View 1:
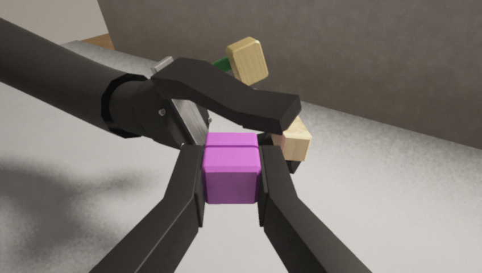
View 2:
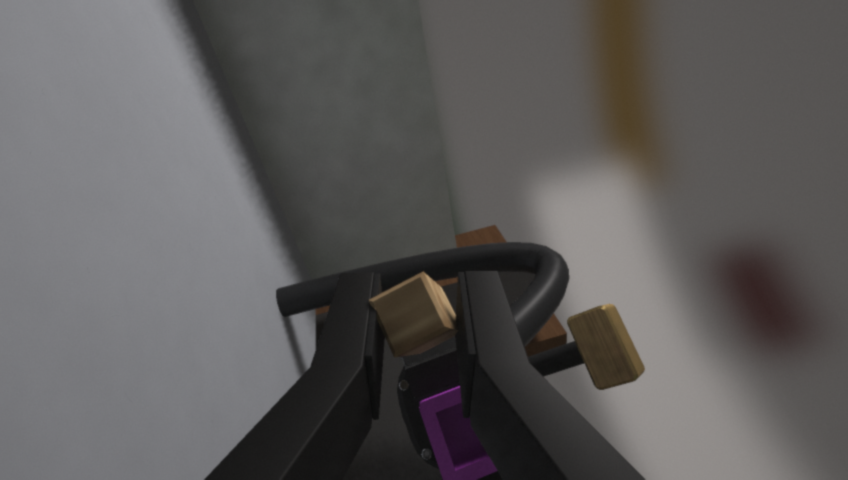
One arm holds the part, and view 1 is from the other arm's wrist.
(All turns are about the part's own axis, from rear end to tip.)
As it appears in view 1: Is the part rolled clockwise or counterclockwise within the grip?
clockwise

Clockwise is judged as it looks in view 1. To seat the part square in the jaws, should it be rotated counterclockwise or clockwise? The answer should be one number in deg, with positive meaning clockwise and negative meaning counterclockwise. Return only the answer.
-25.2
